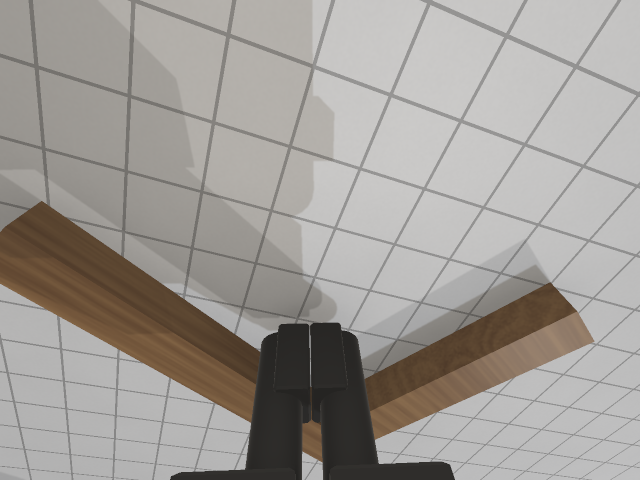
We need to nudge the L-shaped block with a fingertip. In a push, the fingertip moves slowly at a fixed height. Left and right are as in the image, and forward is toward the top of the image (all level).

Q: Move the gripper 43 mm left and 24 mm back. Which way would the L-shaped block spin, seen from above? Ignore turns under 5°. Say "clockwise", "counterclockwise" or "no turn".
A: counterclockwise

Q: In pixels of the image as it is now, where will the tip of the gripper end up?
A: [168, 400]

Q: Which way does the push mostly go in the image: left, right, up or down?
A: left

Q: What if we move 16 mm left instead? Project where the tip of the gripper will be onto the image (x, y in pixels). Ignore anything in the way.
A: [249, 342]

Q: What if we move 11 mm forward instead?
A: [309, 311]

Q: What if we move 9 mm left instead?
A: [277, 341]
